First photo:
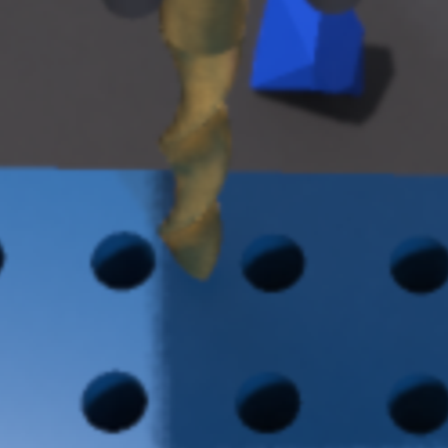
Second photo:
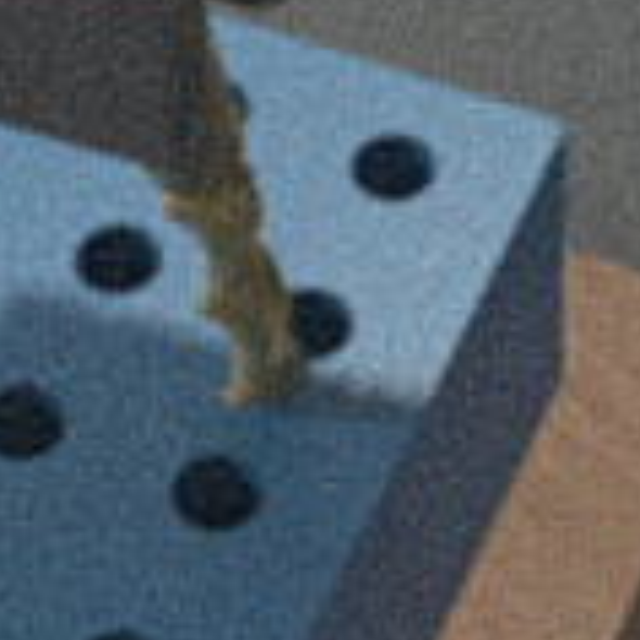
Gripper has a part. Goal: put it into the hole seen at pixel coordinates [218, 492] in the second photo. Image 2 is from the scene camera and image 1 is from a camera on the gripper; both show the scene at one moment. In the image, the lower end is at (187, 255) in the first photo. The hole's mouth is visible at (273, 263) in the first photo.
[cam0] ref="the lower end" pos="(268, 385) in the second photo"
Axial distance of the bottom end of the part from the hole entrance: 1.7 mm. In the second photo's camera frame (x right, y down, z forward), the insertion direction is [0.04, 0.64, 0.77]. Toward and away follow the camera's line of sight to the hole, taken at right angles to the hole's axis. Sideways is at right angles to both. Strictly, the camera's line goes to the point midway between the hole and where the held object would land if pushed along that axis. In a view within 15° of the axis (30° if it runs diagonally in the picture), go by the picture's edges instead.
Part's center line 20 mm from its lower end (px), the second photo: (235, 284)
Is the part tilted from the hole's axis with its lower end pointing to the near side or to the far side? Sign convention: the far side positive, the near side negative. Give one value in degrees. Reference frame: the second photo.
12
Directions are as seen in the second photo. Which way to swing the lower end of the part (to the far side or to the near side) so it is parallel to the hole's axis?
Near side
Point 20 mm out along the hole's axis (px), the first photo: (245, 175)
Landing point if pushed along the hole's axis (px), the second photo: (269, 398)
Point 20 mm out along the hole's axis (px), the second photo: (199, 342)
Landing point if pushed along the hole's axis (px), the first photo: (191, 262)
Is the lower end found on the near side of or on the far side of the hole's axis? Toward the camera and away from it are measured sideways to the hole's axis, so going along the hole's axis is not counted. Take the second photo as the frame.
Far side
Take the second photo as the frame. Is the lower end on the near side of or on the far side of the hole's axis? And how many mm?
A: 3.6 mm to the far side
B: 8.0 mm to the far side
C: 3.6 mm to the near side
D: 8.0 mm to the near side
B
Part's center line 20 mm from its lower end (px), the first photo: (193, 161)
